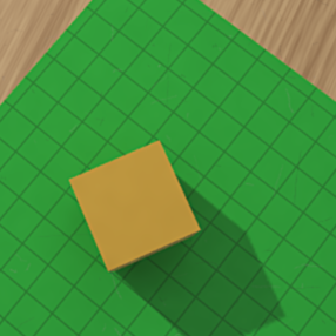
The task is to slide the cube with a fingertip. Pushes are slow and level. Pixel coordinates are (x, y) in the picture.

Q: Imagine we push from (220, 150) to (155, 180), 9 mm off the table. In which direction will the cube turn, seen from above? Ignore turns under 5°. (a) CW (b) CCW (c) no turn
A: b
